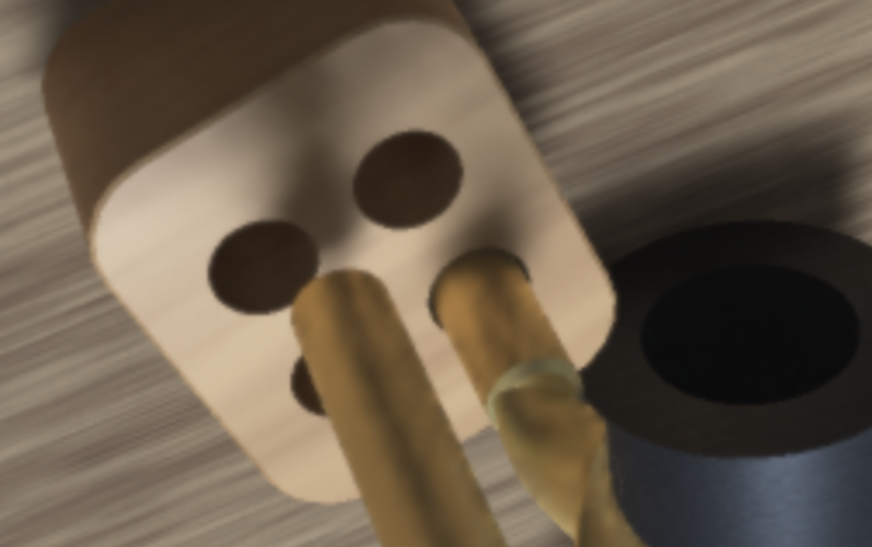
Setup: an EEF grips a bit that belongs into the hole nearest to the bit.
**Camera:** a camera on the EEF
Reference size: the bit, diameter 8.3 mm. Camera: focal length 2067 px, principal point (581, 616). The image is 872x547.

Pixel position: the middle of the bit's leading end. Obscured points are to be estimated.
(338, 305)
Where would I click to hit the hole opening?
(263, 268)
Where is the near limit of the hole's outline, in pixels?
(244, 224)
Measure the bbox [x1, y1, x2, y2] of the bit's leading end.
[298, 271, 378, 339]
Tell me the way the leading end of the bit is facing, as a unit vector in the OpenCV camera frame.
[-0.33, -0.68, 0.65]
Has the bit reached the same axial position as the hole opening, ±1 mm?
no
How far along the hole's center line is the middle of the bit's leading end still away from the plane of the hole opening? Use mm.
7.8 mm
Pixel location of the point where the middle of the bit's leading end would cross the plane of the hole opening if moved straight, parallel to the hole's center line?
(315, 252)
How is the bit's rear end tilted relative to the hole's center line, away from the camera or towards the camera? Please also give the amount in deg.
1° away
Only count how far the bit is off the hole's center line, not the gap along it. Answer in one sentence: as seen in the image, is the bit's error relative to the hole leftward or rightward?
Its error is rightward.
